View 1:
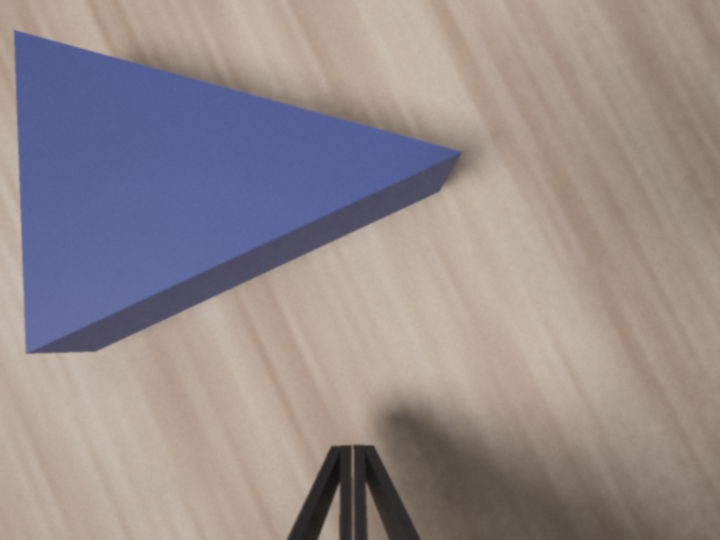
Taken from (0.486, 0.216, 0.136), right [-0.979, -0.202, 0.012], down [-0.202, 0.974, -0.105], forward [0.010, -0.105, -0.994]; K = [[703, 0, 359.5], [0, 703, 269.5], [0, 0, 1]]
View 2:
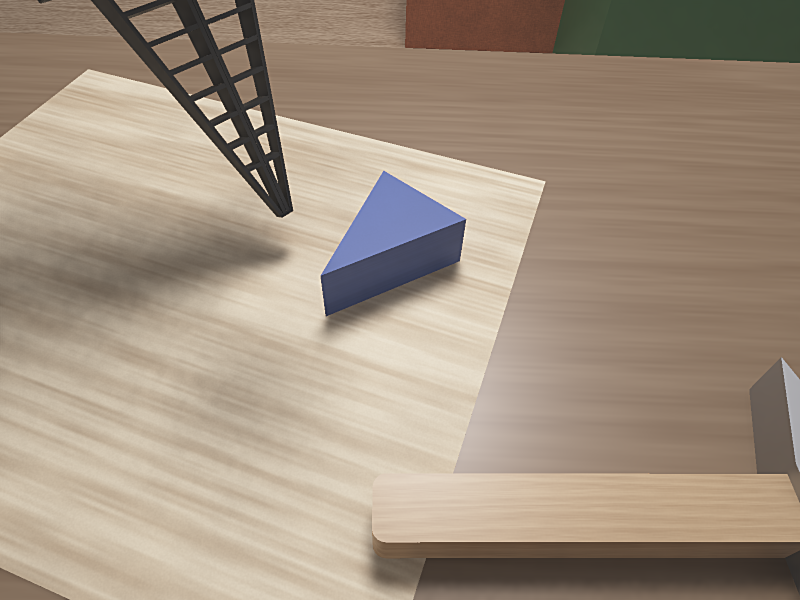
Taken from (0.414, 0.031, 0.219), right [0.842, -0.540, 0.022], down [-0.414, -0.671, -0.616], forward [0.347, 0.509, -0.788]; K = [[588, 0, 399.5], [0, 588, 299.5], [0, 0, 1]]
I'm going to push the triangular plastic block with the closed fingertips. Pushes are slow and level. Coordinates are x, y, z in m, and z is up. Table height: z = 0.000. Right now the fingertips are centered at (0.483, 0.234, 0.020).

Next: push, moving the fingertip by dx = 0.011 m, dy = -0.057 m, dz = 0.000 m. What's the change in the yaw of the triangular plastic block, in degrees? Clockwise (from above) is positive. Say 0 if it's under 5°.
-26

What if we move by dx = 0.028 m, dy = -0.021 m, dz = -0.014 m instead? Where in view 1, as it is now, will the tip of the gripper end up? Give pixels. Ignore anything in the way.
(226, 304)

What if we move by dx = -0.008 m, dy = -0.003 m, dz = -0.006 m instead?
(403, 448)

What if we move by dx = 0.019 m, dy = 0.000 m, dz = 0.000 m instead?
(239, 435)

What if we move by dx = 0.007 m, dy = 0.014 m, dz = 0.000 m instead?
(294, 538)
